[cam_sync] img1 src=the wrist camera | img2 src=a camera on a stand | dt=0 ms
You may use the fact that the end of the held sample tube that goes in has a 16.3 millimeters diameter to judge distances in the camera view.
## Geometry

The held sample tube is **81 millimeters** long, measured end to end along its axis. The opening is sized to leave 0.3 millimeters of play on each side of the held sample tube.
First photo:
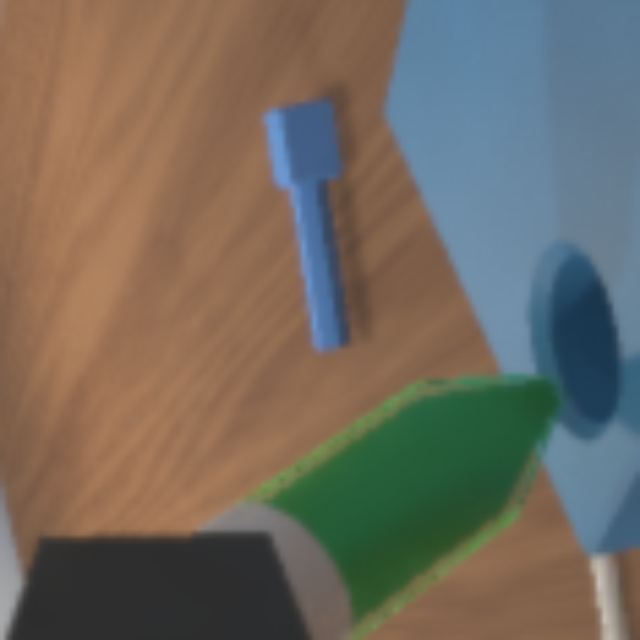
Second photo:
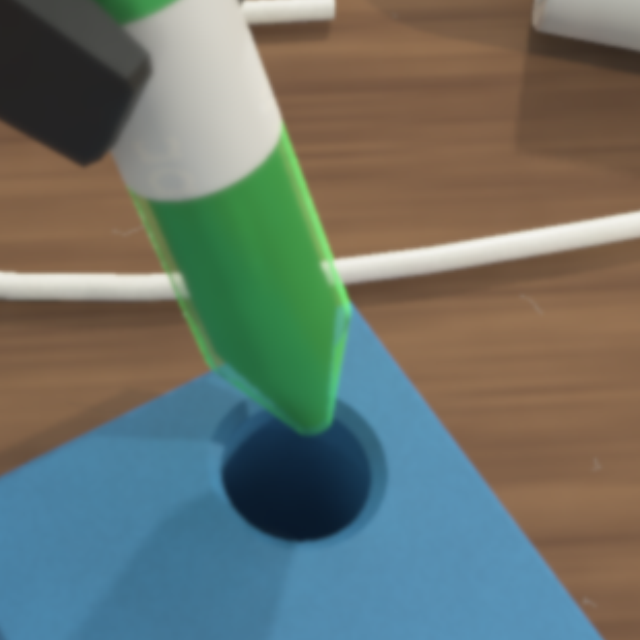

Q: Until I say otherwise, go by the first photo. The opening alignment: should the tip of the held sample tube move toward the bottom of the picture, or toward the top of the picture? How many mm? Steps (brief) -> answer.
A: Tip at (548, 391), opening at (572, 342)
Gap along the axis ≈ 2.8 mm
Pushed straight in, it lands at (573, 386)
Its miss has a component of 43.0 px toward the bottom of the picture
Scale that way ≈ 10.02 px/mm
Offset = 43.0 / 10.02 = 4.3 mm
=> 4.3 mm up
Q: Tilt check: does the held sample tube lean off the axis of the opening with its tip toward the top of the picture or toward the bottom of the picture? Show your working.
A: Tip at (548, 391)
30 mm back along its center line: (353, 532)
If it were straight, that would be at (263, 452)
The difference has a component of 91.9 px toward the bottom of the picture
At about 10.52 px/mm, that's 91.9 / 10.52 = 8.7 mm
Its tail end leans asin(8.7 / 30) = 17° that way, so its tip points toward the top of the picture
=> up
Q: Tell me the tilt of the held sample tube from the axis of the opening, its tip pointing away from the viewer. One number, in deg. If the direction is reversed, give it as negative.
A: 24
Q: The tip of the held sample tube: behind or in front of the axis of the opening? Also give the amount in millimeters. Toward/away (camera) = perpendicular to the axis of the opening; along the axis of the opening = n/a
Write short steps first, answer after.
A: The first photo: tip at (548, 391), opening at (572, 342)
The second photo: tip at (313, 421), opening at (297, 466)
Let g be the gap along the axis, d the offset away from the first photo's camera, and s the offset downward in the first photo
s ≈ 4.3 mm
In the first photo it looks 3.1 mm out along the axis: 0.91 g + 0.42 d - 0.01 s = 3.1
In the second photo it looks 0.2 mm across the axis (right is positive): 0.96 d - 0.27 s = 0.2
Solving: g = 2.8 mm, d = 1.4 mm
=> 1.4 mm behind
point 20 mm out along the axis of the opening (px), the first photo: (382, 382)
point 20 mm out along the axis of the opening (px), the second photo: (323, 381)
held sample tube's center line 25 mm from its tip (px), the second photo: (245, 256)
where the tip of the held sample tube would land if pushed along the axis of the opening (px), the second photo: (310, 432)
